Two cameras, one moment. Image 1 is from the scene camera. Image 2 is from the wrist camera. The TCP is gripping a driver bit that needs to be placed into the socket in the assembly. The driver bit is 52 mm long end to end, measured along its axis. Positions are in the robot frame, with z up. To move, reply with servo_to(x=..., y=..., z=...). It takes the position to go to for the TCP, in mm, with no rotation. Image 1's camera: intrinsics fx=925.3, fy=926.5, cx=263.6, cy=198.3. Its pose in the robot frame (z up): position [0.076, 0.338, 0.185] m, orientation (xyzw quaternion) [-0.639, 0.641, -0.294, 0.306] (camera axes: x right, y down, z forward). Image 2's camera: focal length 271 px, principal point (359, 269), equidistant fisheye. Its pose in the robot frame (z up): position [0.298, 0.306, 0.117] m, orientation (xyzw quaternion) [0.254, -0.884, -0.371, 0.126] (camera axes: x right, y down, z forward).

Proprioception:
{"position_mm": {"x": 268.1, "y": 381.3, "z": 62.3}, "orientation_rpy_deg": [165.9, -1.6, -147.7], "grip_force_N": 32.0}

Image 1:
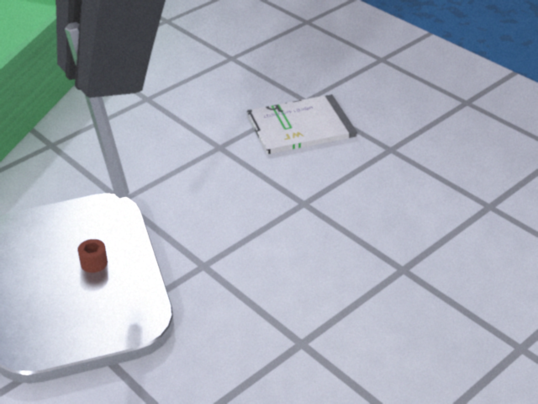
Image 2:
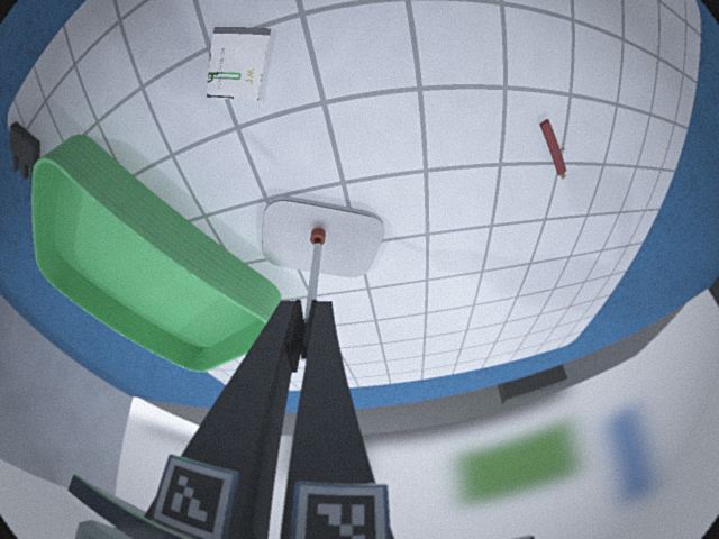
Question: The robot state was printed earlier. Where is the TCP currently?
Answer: {"x": 268.1, "y": 381.3, "z": 62.3}
